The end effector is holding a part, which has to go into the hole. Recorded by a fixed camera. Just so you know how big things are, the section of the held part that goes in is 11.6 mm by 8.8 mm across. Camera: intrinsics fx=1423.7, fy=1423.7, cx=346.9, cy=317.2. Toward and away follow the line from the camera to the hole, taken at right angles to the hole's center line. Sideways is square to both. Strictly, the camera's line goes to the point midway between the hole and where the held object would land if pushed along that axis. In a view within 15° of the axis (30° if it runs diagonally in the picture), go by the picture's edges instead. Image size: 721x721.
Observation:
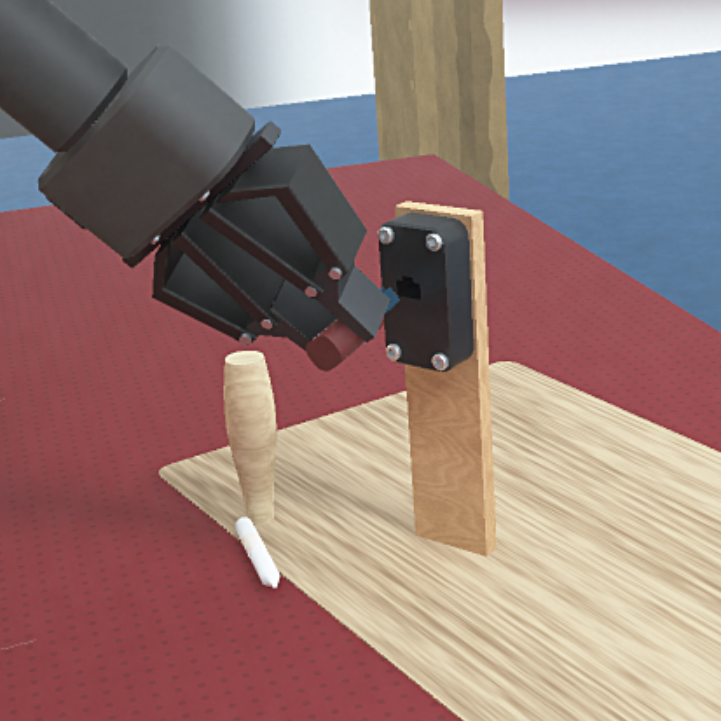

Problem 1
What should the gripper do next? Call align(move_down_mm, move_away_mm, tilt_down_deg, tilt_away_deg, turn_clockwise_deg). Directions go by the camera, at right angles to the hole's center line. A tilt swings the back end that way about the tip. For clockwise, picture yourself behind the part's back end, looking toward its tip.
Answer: align(0.4, -5.5, -10, -5, 35)
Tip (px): [387, 299]
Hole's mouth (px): [408, 289]
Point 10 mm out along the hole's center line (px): [394, 297]
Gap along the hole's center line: 8 mm
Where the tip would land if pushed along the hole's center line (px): [399, 293]
